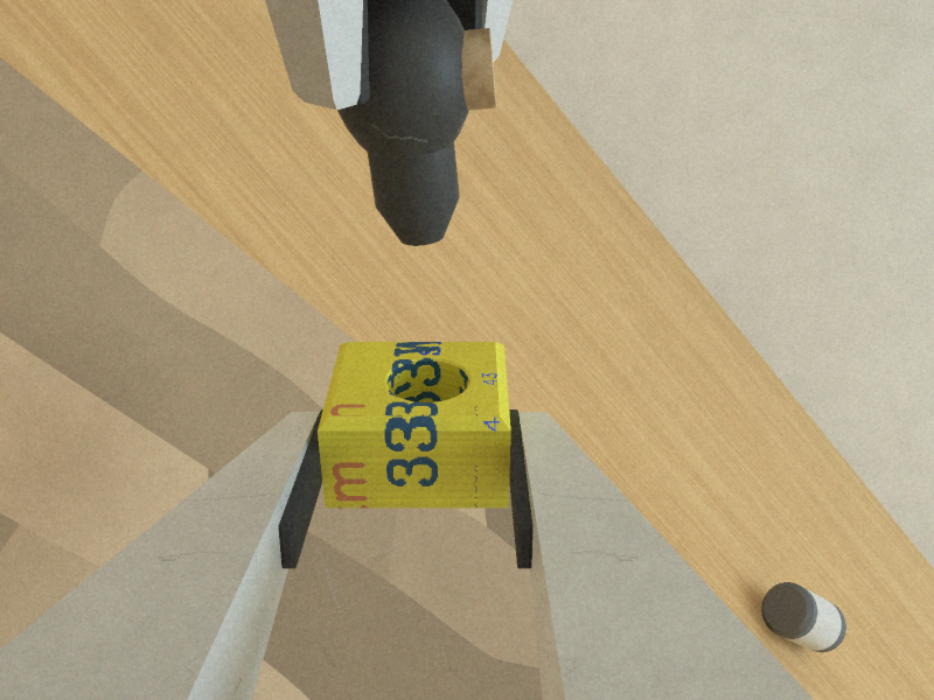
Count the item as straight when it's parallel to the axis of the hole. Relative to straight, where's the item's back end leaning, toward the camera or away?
It's leaning away from the camera.

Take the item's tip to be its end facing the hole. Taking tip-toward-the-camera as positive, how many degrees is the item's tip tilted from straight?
2 degrees

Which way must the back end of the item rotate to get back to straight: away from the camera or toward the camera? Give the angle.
Toward the camera, 2°

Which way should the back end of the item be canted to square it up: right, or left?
It should be canted right.

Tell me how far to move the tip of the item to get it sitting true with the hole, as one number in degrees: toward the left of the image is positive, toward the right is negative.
5°
